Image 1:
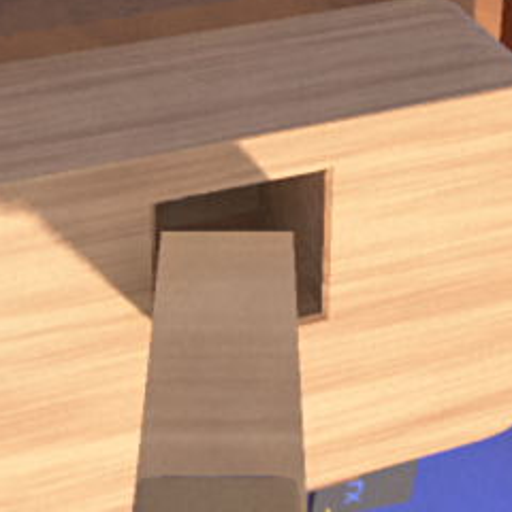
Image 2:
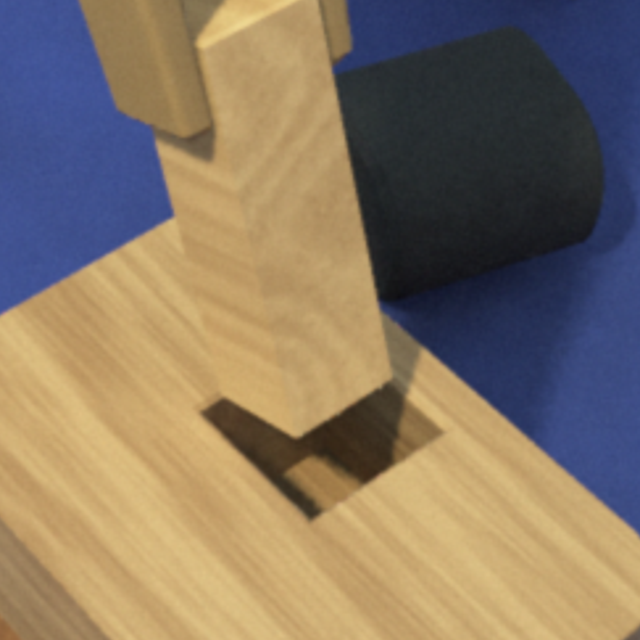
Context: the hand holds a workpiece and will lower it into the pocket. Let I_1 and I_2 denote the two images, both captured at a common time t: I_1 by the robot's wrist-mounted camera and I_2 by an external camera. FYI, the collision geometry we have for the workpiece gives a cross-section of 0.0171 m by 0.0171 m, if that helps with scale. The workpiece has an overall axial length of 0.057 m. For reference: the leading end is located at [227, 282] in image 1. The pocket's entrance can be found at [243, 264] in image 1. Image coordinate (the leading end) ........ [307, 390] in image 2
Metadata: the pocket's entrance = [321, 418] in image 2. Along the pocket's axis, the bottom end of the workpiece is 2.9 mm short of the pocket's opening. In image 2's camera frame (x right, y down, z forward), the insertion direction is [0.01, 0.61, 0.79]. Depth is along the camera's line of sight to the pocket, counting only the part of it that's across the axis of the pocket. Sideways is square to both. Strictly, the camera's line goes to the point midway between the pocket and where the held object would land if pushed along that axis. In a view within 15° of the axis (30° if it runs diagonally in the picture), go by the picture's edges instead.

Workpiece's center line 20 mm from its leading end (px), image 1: [225, 388]
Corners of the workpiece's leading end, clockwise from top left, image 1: [166, 232], [288, 232], [286, 330], [169, 330]
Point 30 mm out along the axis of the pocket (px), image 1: [330, 417]
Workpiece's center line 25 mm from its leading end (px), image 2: [270, 233]
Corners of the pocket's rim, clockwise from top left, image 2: [199, 408], [331, 326], [445, 428], [310, 517]
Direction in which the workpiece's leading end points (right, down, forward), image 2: [0.21, 0.79, 0.58]
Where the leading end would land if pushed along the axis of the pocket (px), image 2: [306, 403]
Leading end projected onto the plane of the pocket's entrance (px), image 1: [220, 269]
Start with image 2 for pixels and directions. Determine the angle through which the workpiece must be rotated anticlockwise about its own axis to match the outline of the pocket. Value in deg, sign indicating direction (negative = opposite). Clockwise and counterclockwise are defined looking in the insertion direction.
0
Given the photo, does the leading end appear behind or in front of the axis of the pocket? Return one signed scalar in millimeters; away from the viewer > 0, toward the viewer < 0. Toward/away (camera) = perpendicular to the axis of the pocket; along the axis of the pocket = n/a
2.5
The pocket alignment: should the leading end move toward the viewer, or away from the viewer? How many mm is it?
2.5 mm toward
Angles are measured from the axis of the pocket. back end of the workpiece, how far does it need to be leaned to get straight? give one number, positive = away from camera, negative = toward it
-16°
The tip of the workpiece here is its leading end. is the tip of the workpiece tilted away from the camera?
no
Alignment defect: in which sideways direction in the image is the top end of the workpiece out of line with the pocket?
Left
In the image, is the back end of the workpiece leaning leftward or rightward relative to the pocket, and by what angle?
Leftward, 12°
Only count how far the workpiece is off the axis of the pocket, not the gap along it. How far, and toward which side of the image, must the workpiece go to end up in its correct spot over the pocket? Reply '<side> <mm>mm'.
right 2.2mm
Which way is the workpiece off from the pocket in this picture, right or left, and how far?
Left, 2.2 mm
